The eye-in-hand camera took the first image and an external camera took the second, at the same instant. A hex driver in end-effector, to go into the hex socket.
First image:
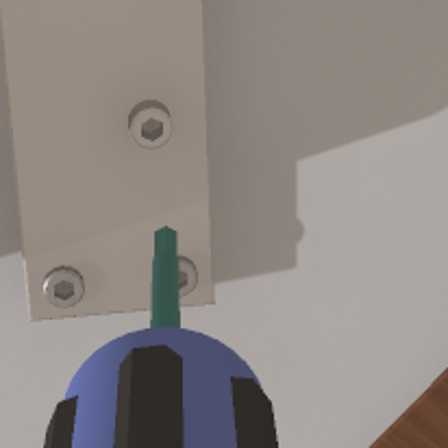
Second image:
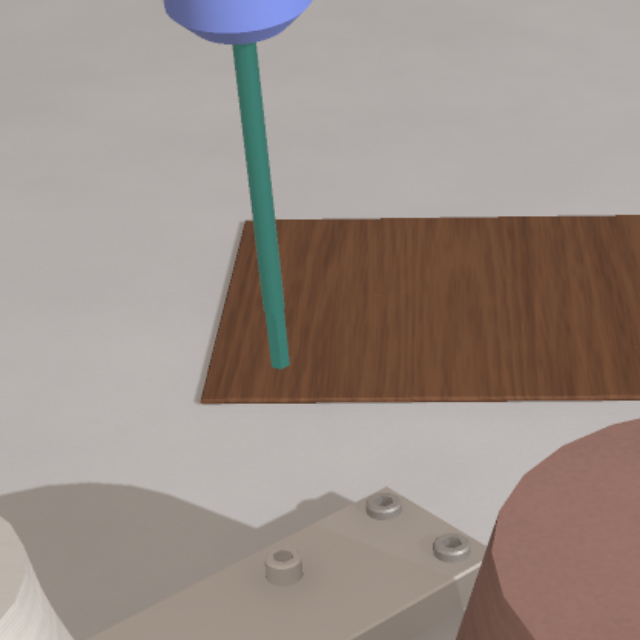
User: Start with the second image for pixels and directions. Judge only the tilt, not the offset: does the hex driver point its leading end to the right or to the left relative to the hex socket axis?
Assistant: Right

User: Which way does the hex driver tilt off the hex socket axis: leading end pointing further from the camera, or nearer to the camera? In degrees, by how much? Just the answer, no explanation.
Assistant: Further, 9°

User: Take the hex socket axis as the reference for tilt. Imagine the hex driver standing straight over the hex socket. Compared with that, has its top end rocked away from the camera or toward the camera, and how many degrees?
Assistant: Toward the camera, 9 degrees.

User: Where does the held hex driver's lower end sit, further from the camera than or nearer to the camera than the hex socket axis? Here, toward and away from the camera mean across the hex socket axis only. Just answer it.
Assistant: Nearer

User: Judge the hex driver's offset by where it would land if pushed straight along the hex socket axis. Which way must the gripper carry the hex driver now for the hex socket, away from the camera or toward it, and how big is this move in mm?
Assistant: Away from the camera, 1.3 mm.
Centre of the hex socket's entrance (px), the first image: (152, 129)
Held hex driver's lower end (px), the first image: (165, 237)
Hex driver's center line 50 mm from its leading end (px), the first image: (165, 397)
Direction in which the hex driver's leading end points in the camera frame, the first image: [0.02, -0.42, 0.91]
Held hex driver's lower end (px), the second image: (280, 364)
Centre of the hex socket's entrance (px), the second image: (282, 556)
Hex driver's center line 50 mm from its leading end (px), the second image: (244, 48)
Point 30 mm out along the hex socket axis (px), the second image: (271, 390)
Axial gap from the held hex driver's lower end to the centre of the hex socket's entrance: 35.0 mm
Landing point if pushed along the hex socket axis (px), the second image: (293, 560)
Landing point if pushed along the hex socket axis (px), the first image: (137, 134)
